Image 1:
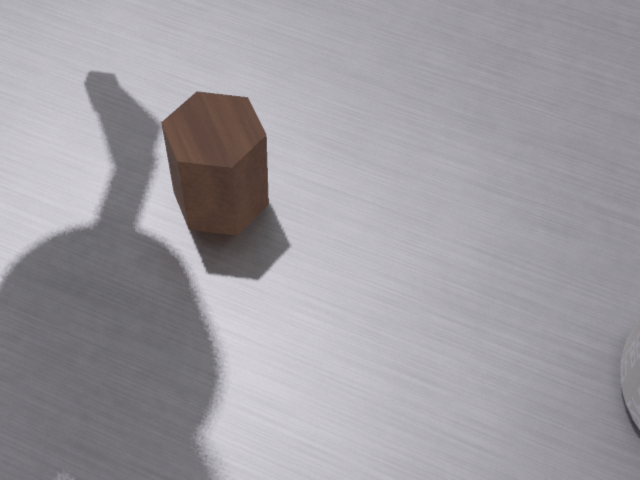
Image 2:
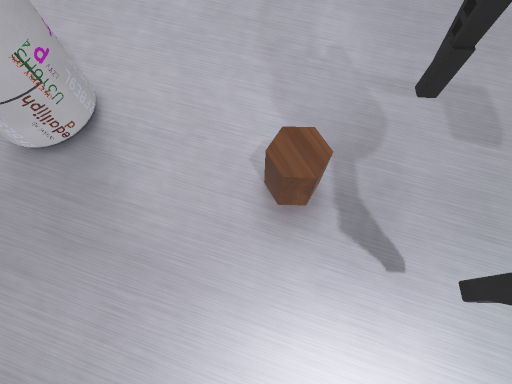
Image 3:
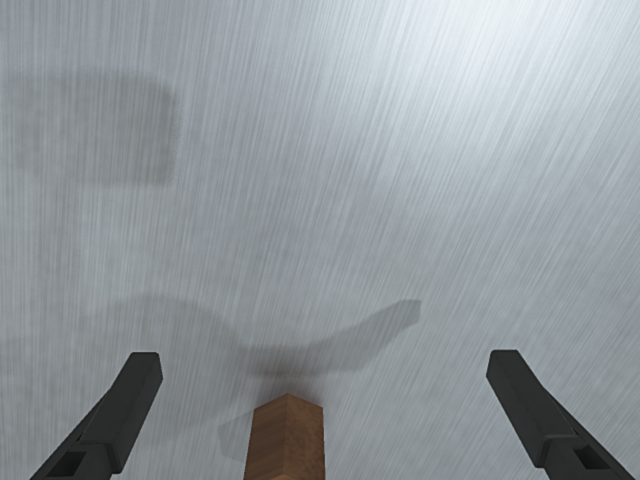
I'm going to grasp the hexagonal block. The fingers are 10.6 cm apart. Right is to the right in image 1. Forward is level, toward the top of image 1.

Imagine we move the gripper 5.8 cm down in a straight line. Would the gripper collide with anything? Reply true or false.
true
